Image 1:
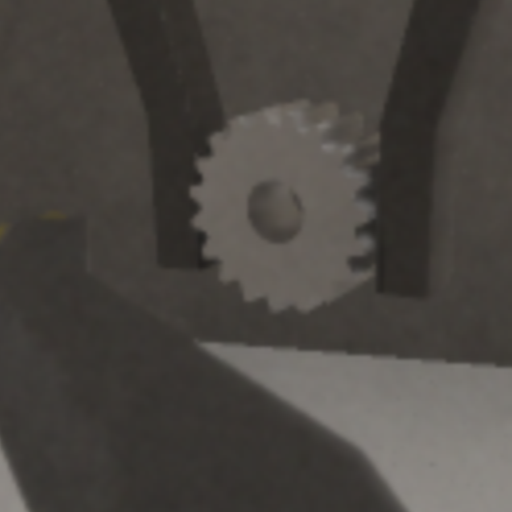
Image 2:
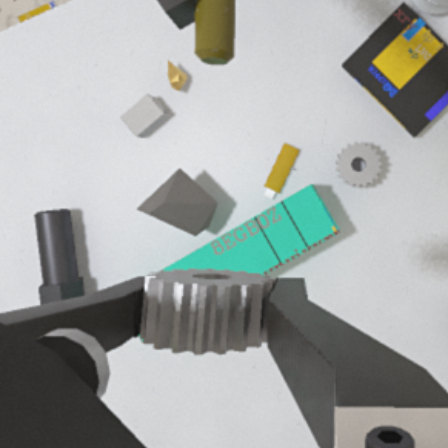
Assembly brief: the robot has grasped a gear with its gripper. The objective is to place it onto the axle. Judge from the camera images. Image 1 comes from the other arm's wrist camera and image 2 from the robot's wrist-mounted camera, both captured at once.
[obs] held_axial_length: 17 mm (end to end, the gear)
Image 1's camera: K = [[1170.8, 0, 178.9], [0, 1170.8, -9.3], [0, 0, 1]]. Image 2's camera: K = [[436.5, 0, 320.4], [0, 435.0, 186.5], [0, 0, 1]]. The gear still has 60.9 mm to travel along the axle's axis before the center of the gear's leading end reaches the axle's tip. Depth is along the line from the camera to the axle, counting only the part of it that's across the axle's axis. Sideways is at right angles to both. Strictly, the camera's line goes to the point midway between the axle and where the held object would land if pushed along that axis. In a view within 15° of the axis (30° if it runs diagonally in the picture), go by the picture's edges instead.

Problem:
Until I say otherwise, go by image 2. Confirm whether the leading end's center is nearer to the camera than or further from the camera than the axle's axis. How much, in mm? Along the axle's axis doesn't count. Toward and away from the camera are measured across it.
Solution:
Further, 4 mm

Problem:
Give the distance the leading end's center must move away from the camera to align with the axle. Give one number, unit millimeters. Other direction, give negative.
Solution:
-4

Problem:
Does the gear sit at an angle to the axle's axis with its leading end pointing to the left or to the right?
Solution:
Right

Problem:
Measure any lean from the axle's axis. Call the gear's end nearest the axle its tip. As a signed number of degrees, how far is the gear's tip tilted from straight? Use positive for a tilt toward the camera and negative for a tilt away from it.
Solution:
-2°

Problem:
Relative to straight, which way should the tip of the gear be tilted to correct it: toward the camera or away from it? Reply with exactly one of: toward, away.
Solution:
toward

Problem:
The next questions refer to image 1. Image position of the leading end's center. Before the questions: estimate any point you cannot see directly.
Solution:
(274, 211)

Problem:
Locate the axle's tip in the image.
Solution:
(65, 252)

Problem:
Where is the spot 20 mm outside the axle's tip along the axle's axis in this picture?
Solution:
(146, 226)

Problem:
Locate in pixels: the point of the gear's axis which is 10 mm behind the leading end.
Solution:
(301, 200)

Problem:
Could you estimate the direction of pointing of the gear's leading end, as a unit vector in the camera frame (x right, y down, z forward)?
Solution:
[-0.55, 0.05, -0.83]

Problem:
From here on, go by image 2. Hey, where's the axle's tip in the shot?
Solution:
(214, 61)

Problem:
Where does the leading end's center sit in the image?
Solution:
(212, 276)

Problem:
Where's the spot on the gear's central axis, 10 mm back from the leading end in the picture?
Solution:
(209, 311)

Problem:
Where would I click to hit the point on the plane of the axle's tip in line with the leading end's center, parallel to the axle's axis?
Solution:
(216, 66)

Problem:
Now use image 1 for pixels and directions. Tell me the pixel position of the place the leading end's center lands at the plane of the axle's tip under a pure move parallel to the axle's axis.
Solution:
(68, 287)

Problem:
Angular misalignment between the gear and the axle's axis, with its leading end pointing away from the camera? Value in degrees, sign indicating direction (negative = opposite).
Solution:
4

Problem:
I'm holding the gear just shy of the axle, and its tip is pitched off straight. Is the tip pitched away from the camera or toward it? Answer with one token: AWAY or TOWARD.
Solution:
AWAY
